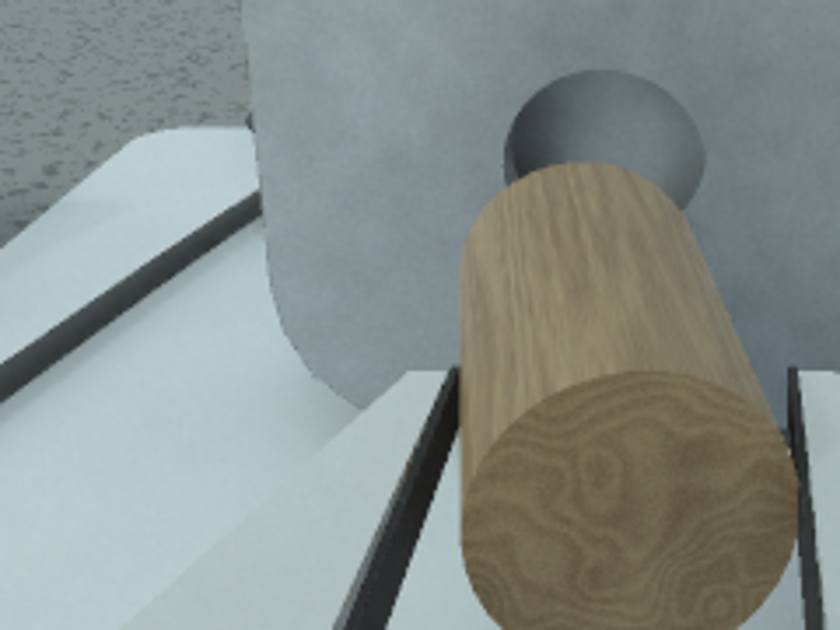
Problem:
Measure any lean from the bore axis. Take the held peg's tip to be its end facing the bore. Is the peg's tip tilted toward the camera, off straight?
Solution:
No.
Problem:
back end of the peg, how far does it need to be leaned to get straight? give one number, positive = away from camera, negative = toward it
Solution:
+3°
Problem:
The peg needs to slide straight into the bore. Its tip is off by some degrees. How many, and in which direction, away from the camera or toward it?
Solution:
3 degrees, away from the camera.
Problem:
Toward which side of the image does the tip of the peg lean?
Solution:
Left
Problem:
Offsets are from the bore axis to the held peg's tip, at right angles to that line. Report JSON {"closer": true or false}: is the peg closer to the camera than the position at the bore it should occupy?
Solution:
{"closer": false}
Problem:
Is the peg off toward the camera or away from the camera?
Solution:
away from the camera
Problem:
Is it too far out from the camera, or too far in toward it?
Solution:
Too far out from the camera, 2 mm.
